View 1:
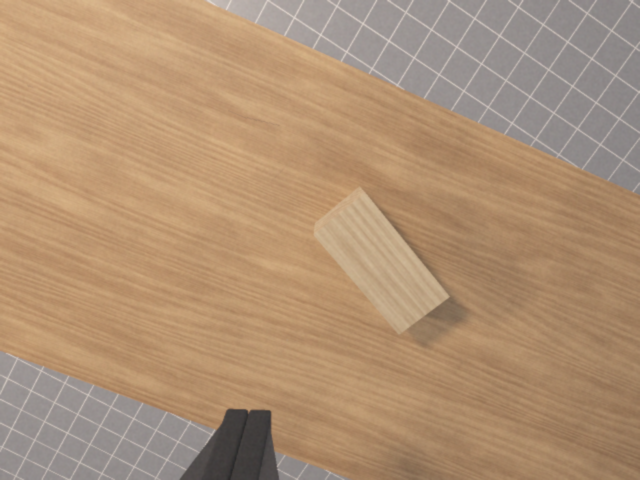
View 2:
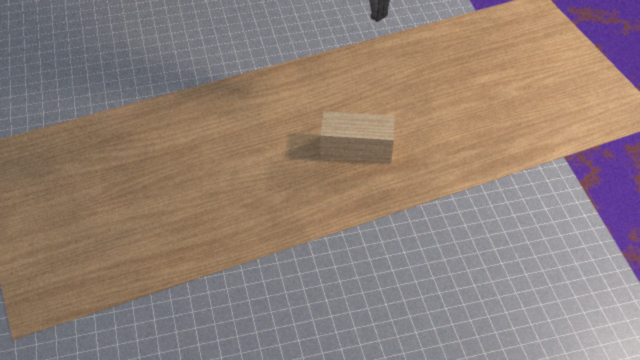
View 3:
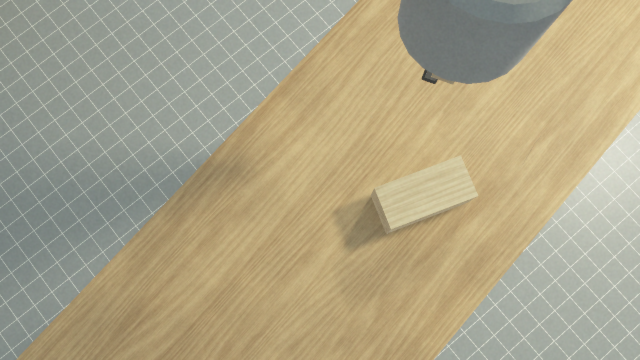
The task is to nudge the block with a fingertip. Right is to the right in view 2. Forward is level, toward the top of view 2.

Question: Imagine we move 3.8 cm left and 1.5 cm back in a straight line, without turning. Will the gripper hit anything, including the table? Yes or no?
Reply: No
